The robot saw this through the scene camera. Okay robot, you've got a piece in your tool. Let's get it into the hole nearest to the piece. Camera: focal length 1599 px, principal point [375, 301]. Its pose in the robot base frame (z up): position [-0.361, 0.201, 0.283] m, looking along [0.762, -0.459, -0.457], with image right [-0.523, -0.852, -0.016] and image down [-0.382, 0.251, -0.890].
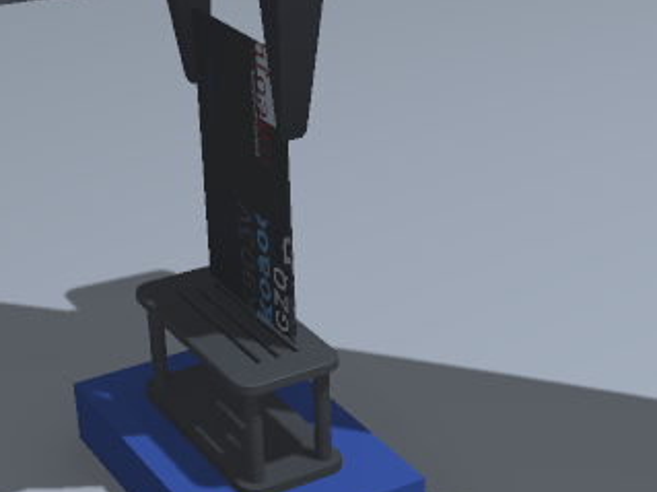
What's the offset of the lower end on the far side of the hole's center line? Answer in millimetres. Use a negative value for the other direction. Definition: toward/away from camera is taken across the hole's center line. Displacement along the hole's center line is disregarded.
0
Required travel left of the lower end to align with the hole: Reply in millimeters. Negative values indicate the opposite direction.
0
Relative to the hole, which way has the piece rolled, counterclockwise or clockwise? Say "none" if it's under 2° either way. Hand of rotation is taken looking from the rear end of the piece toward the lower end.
none
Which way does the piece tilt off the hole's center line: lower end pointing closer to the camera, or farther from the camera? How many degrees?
0.0°
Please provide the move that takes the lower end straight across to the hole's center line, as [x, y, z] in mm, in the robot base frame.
[0.1, -0.1, 0.0]
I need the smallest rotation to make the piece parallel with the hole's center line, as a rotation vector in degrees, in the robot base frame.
[0, 0, 0]
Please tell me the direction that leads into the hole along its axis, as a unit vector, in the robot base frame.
[0.00, 0.00, -1.00]
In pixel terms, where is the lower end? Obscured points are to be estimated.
[251, 307]
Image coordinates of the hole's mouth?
[252, 313]
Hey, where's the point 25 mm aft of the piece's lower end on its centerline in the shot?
[247, 231]
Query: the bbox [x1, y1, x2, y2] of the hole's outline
[211, 280, 296, 350]
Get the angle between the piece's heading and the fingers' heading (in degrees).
1.1
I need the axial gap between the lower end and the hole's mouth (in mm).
2
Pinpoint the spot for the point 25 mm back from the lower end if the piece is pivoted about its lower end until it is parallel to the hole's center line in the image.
[247, 231]
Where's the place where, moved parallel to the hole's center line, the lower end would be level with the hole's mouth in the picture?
[252, 314]
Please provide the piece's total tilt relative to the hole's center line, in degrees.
0.0
